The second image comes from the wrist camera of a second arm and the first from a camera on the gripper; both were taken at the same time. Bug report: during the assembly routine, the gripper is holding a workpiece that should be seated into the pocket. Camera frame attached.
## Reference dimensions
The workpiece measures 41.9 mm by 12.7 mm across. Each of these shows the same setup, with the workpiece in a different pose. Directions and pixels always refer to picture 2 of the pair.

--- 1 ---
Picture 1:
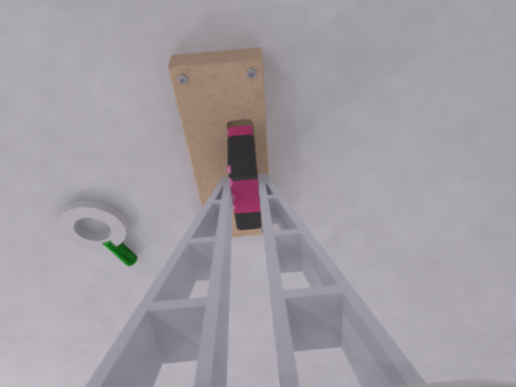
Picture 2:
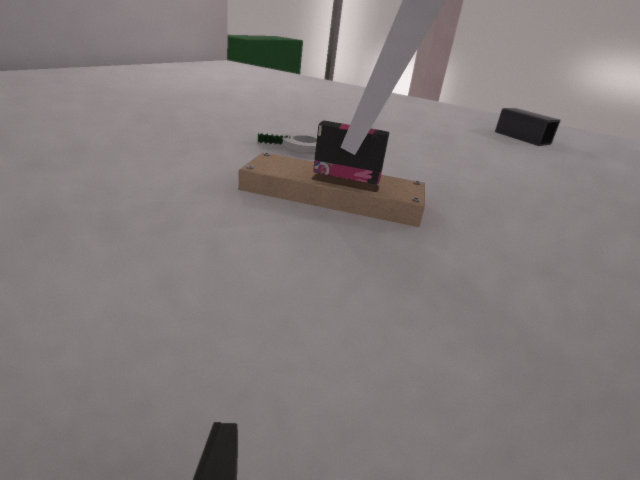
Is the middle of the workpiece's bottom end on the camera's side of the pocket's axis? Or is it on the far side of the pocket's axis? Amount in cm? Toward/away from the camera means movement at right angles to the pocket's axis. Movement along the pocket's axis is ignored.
0.00 cm
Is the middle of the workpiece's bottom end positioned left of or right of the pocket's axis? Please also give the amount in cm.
0.00 cm
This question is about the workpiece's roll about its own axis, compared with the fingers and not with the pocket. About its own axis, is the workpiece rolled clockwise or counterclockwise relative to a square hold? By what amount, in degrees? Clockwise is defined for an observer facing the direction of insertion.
0°
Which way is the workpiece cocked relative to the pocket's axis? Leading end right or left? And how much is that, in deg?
0°
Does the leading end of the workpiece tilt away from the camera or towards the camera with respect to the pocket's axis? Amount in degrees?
0°
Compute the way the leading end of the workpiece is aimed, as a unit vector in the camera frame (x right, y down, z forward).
[-0.11, 0.88, 0.47]

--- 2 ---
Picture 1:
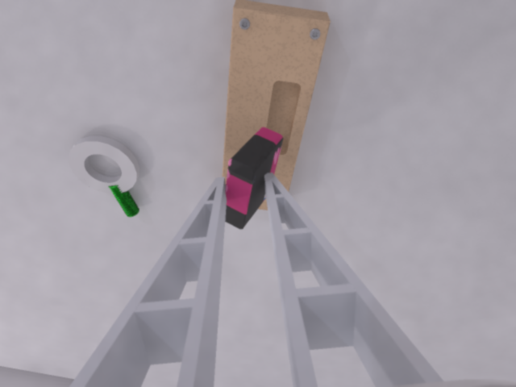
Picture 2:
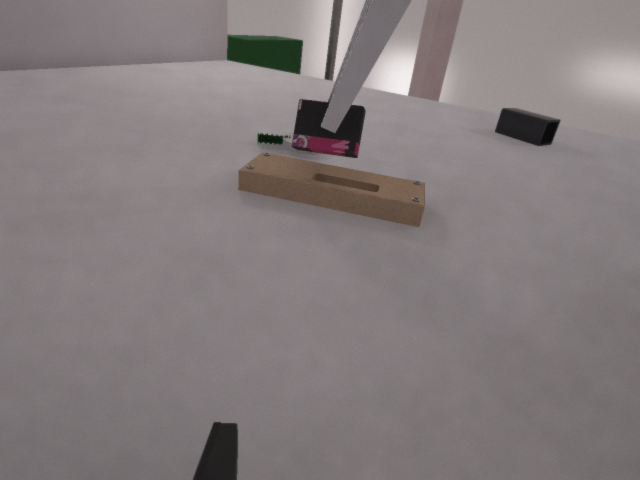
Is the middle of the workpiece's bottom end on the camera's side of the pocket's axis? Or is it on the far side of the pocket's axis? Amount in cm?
0.78 cm to the far side
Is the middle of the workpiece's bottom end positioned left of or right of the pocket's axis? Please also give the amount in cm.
1.59 cm left
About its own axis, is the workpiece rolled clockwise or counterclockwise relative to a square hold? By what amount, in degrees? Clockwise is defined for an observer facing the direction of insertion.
14° clockwise
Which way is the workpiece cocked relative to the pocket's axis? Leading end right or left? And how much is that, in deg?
2° left
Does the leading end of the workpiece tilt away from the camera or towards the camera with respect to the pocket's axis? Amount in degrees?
25° towards
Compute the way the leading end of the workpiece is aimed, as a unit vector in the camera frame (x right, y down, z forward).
[-0.17, 0.98, 0.06]

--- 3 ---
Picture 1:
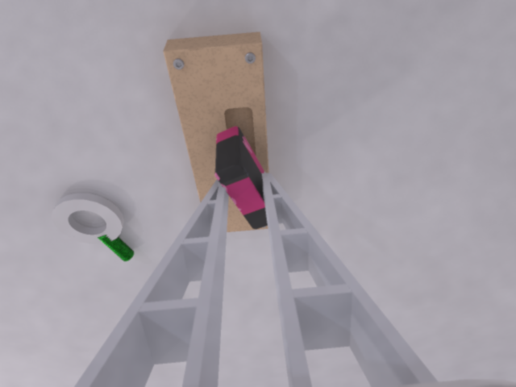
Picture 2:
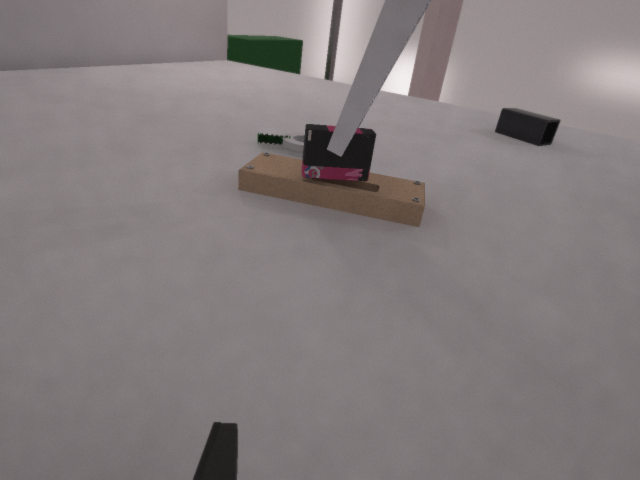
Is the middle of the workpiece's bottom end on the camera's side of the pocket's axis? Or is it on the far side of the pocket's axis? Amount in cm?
0.04 cm to the far side
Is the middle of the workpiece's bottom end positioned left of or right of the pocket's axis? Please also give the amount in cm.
0.75 cm left
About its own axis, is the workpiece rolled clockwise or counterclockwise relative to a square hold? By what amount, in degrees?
21° counterclockwise
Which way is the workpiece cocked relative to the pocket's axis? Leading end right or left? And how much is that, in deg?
0°
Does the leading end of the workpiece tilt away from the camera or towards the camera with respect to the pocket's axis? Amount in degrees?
0°
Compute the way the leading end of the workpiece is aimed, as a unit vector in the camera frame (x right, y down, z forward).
[-0.11, 0.87, 0.47]

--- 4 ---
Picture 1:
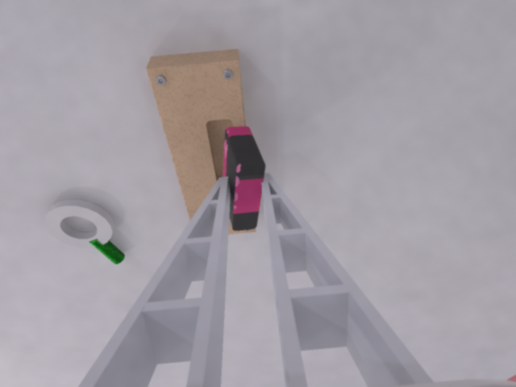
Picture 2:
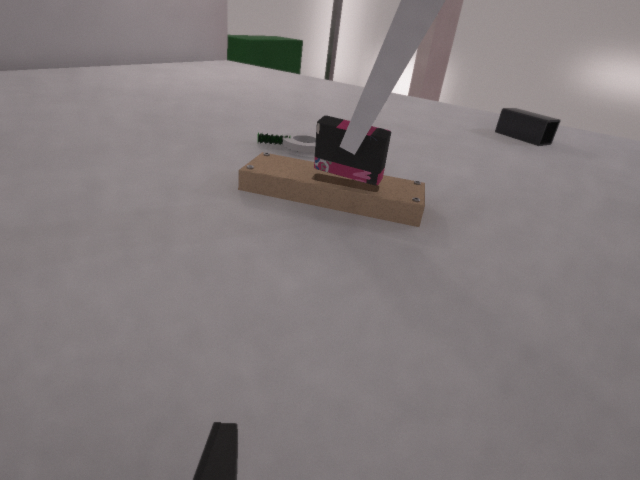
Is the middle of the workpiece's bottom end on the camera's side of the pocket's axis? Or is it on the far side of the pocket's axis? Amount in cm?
0.62 cm to the camera's side
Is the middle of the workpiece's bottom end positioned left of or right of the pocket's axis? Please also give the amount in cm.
0.06 cm right
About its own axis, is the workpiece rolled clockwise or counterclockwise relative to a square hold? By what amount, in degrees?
10° clockwise
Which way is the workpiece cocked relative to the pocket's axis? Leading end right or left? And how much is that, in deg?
2° right
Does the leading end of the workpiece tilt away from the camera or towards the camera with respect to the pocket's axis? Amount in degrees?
10° away
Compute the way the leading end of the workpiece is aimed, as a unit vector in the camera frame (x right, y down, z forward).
[-0.06, 0.79, 0.61]
